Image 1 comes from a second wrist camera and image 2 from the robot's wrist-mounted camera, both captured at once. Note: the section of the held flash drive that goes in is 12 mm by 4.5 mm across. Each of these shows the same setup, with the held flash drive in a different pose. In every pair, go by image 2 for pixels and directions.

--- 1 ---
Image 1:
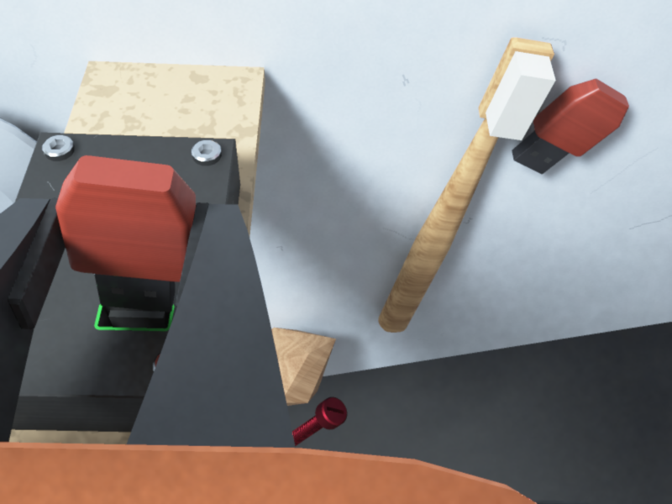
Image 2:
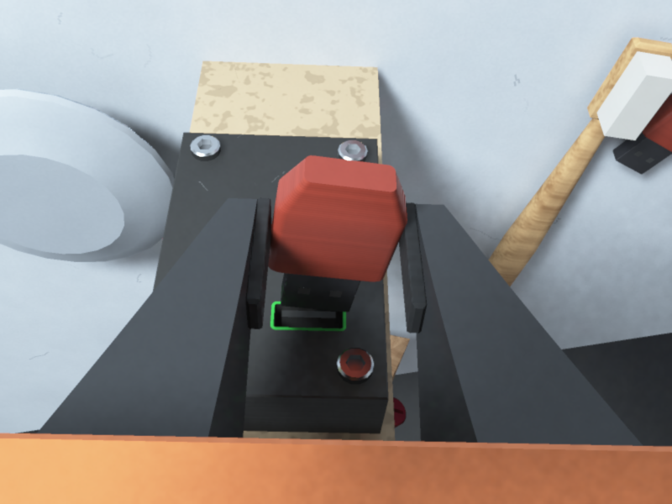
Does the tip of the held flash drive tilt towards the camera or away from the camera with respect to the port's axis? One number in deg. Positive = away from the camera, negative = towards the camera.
0

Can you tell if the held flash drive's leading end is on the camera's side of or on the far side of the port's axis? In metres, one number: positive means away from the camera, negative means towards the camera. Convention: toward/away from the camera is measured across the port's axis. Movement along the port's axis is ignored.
0.0014

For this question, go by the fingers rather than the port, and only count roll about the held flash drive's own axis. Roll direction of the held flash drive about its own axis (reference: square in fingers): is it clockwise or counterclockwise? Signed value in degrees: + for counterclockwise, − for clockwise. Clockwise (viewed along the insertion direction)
0

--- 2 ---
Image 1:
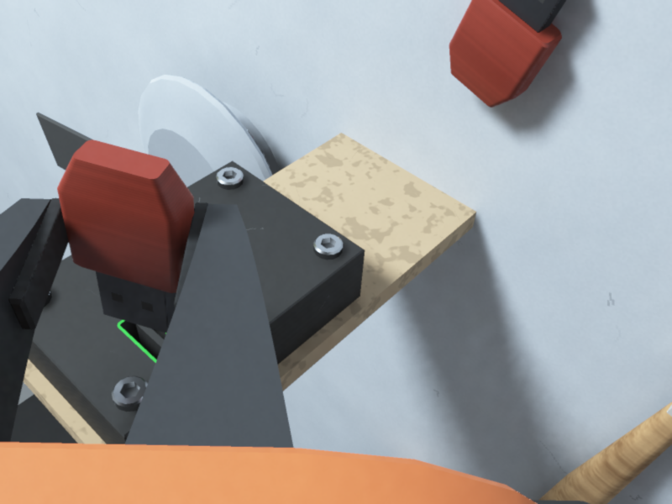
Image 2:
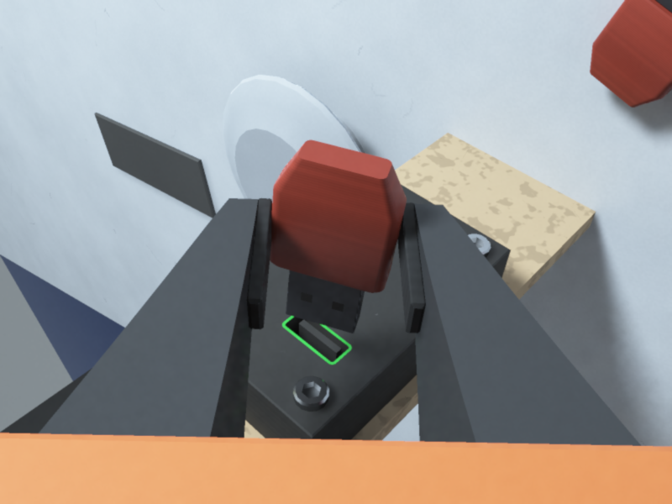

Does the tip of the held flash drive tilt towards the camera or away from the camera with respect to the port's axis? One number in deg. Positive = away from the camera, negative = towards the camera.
-3

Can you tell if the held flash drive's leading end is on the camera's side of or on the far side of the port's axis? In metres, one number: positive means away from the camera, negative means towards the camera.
-0.0034

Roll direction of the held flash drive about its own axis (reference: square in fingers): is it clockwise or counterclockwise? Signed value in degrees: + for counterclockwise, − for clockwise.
-16

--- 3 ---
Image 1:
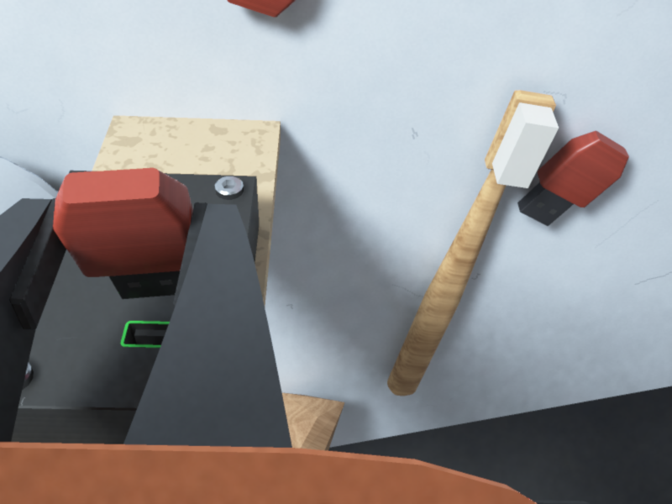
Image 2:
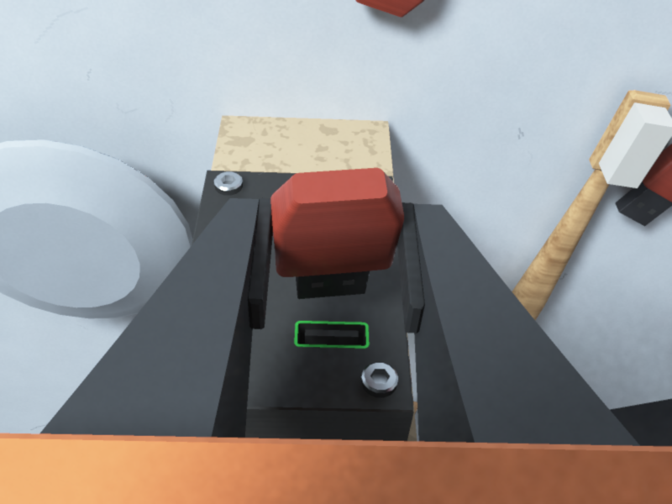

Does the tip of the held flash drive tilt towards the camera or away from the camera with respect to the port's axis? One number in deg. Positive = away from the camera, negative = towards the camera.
17

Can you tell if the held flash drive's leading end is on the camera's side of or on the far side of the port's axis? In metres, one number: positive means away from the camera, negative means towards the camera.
0.0052

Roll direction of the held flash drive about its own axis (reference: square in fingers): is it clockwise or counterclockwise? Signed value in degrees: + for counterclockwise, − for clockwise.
7

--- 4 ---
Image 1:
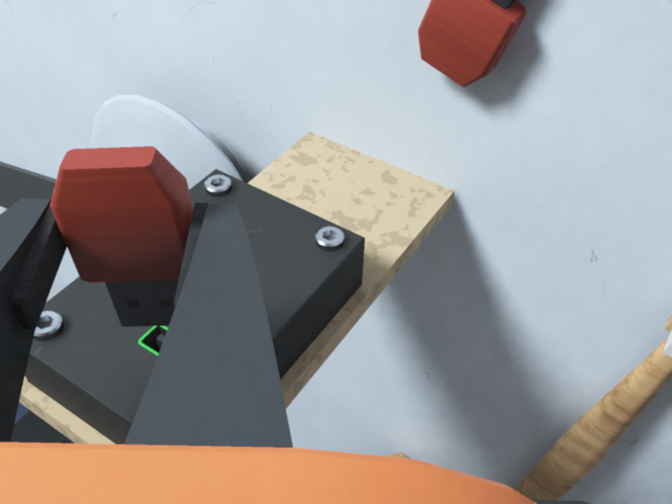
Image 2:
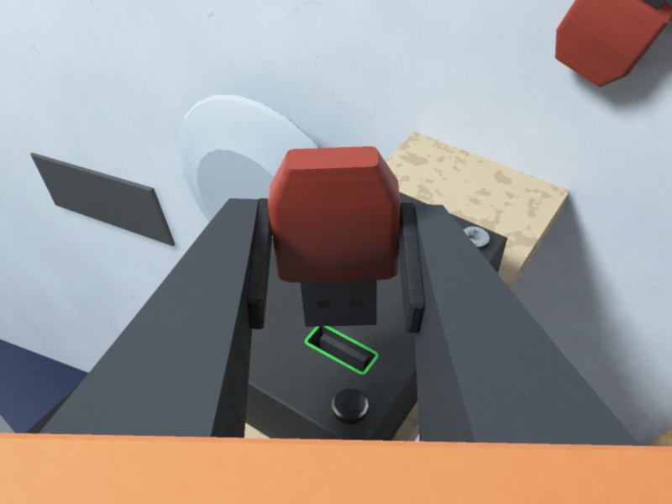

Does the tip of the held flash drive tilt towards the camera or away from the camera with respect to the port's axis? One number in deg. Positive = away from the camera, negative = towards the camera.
-2

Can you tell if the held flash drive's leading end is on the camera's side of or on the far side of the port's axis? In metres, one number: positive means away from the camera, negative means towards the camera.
-0.0020

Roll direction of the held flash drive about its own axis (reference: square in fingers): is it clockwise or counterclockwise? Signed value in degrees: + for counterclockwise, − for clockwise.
0

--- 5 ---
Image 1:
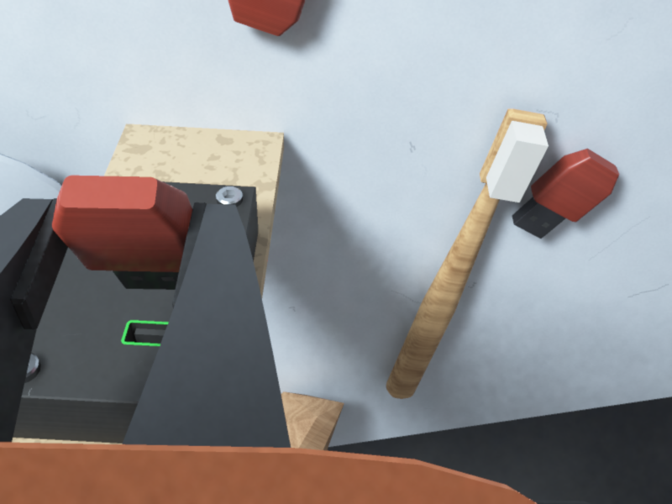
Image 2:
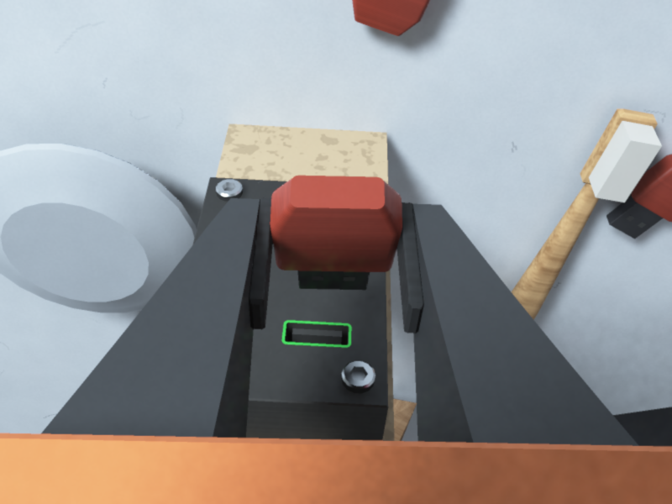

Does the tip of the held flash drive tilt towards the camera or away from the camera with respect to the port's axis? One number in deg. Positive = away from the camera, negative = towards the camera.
21

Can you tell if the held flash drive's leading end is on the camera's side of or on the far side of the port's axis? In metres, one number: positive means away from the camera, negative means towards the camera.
0.0008

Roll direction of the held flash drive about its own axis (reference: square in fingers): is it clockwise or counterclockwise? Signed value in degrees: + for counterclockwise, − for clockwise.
0

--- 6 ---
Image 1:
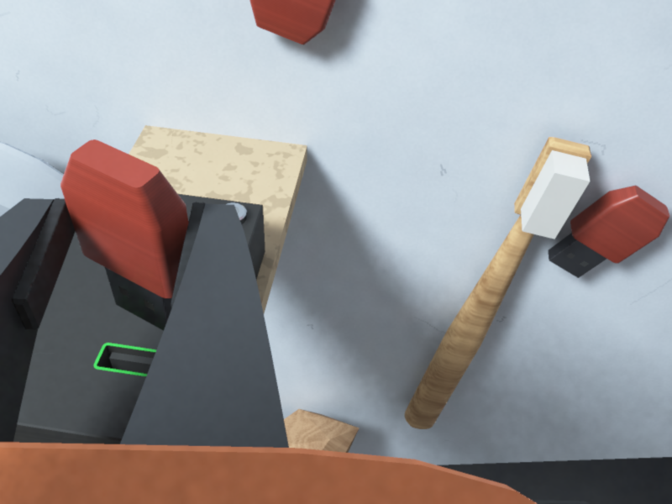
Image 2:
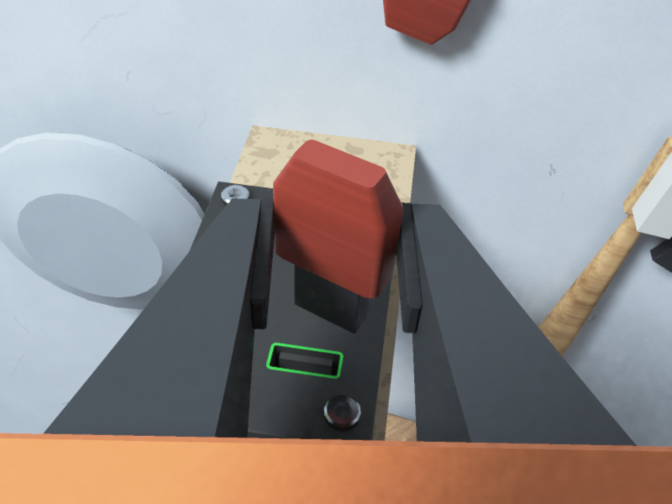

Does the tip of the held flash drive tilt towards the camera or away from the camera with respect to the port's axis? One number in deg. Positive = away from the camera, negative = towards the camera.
1

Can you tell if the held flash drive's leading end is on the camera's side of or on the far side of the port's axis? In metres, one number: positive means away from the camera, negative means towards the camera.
0.0029

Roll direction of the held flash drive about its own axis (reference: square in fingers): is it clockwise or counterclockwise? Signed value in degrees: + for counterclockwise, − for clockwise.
-30
